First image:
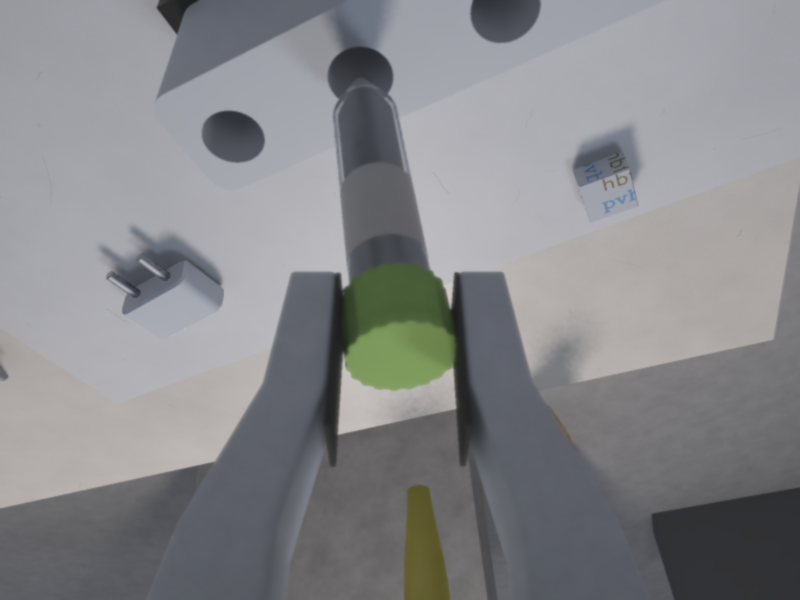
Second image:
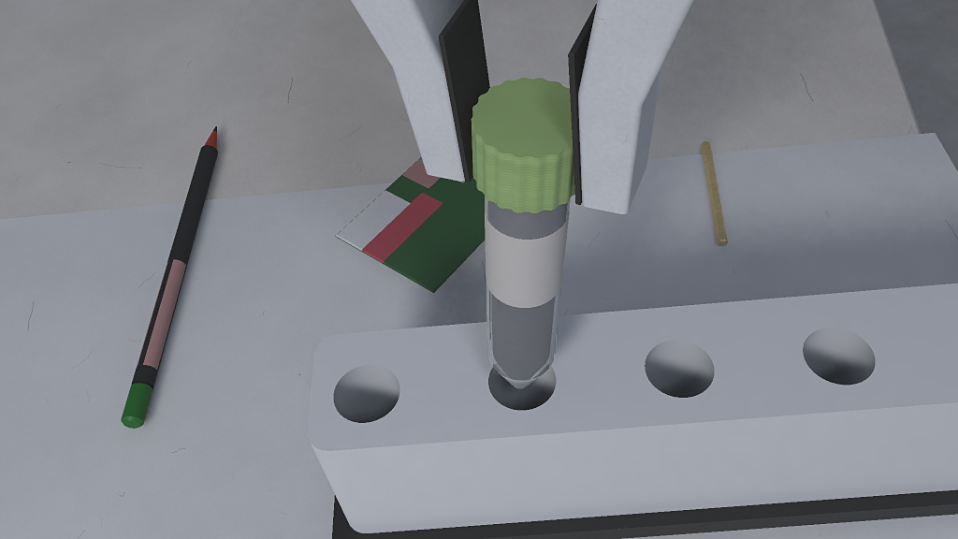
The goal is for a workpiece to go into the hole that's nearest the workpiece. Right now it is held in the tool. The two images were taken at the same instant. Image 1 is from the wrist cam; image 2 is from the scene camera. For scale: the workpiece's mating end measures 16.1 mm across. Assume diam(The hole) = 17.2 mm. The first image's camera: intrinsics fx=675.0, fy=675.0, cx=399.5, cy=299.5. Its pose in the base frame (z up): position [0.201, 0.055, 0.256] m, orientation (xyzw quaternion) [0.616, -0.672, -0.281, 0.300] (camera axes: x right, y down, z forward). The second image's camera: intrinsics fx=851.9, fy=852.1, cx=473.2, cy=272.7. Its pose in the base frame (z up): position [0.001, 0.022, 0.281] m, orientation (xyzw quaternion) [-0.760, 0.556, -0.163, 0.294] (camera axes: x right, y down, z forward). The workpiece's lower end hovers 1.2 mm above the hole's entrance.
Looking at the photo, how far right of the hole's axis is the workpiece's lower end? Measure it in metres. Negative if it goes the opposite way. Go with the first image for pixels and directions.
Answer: 0.0000
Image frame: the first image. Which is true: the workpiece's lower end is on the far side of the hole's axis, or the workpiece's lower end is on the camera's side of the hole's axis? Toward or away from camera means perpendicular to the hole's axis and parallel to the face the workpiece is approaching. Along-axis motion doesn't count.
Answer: far side
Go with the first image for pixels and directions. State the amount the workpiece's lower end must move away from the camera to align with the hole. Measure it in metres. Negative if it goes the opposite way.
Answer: -0.0012
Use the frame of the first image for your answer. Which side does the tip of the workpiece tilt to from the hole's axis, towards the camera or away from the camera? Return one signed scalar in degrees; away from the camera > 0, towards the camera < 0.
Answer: -0.2
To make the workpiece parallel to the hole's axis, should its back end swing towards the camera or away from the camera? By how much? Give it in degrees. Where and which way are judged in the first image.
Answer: towards, 0.2°
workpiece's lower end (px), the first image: (360, 84)
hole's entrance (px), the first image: (360, 77)
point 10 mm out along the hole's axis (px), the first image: (361, 98)
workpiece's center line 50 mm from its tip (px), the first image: (379, 211)
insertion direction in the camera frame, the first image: [-0.06, -0.75, 0.66]
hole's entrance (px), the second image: (522, 380)
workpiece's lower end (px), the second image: (519, 382)
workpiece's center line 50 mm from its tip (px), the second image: (524, 258)
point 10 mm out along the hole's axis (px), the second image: (520, 359)
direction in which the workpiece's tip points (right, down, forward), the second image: [0.02, 0.61, 0.79]
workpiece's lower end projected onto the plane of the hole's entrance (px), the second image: (520, 384)
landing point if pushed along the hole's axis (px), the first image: (360, 82)
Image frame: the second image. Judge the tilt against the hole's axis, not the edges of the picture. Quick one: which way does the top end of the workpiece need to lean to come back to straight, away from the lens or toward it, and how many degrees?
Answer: Away from the lens, 1.7°
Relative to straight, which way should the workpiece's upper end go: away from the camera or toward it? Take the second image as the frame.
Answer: Its upper end should go away from the camera.
